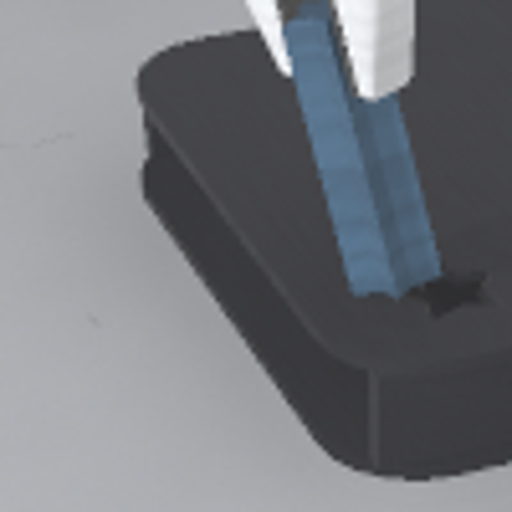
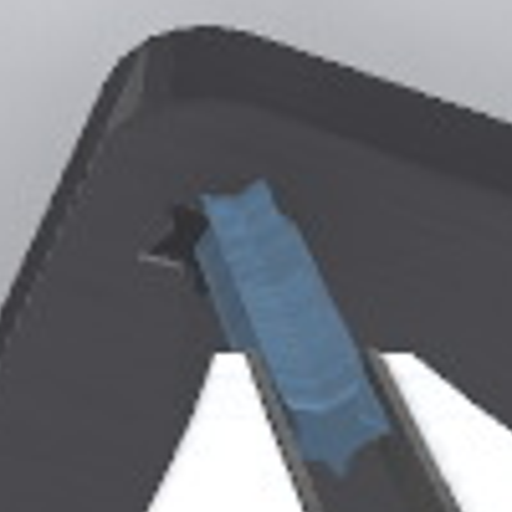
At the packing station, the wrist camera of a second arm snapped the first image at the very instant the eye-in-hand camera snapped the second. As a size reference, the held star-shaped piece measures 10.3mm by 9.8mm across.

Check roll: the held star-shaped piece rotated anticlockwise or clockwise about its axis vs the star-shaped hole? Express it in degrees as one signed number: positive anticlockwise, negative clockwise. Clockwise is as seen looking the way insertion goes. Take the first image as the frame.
16

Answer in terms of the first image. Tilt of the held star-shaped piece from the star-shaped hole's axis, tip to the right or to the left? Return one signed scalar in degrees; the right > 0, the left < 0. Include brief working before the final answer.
Tip at [398, 282]
30 mm back along its center line: [333, 39]
If it were straight, that would be at [399, 42]
The difference has a component of 66.2 px to the left
At about 9.3 px/mm, that's 66.2 / 9.3 = 7.1 mm
Its back end leans asin(7.1 / 30) = 14° that way, so its tip points to the right
=> 14

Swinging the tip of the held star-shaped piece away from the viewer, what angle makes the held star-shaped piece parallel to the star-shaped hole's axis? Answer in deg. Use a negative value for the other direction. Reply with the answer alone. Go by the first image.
5

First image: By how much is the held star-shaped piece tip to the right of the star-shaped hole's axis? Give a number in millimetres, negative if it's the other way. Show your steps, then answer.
Tip at [398, 282], star-shaped hole at [448, 286]
Gap along the axis ≈ 1.1 mm
Pushed straight in, it lands at [398, 290]
Its miss has a component of 50.2 px to the left
Scale that way ≈ 8.88 px/mm
Offset = 50.2 / 8.88 = 5.7 mm
=> -5.7

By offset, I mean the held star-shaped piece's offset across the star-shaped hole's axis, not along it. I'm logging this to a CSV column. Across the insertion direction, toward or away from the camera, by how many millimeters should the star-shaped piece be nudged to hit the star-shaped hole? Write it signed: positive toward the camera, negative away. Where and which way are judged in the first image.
-0.9

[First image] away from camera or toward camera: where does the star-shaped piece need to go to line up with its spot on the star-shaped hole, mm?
away from camera, 0.9 mm
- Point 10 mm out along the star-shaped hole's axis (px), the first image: [449, 209]
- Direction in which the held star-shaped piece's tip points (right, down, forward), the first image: [0.24, 0.86, 0.45]
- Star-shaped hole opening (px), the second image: [205, 246]
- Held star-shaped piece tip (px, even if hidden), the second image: [239, 219]
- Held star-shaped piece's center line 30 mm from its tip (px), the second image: [319, 406]
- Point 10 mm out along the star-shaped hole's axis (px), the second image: [202, 311]
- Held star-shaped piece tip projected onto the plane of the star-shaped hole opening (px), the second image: [239, 212]
